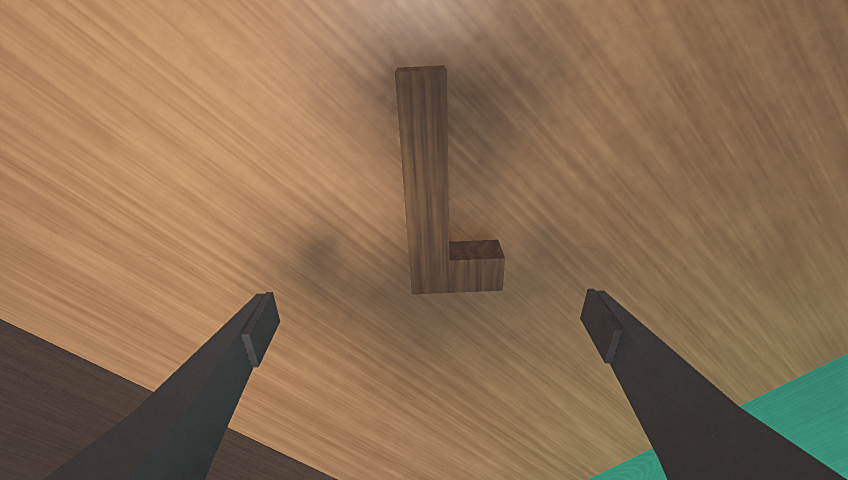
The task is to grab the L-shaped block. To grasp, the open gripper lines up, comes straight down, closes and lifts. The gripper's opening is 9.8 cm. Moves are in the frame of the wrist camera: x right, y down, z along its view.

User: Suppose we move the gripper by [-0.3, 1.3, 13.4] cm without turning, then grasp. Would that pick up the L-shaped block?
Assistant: No
